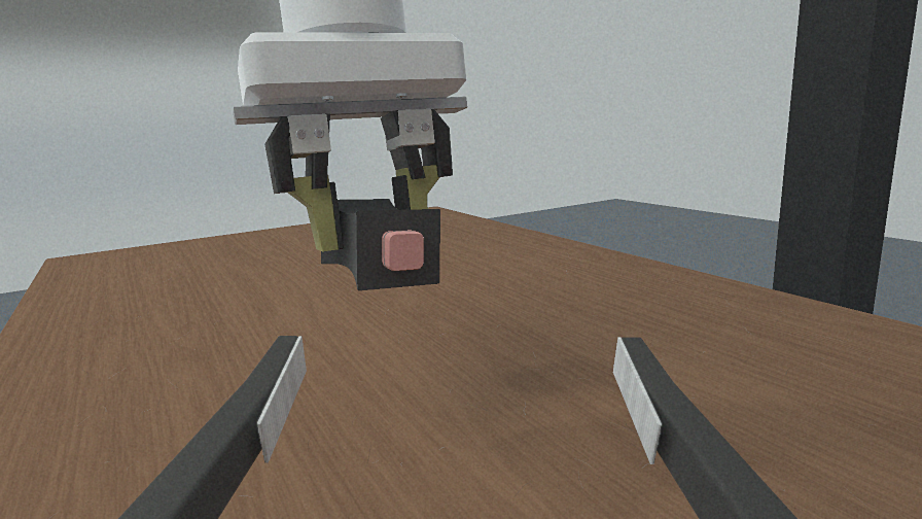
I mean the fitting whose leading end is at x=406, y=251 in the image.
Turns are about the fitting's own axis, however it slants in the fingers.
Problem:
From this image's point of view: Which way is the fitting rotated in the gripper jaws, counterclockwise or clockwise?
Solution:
Clockwise
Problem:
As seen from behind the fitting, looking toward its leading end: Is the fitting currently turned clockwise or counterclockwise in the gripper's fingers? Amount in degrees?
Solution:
Counterclockwise, 5°
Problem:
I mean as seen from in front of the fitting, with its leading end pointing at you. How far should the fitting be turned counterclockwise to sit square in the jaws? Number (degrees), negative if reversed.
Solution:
+5
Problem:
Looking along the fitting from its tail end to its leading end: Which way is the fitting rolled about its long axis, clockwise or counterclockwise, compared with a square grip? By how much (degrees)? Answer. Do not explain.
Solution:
Counterclockwise, 5°
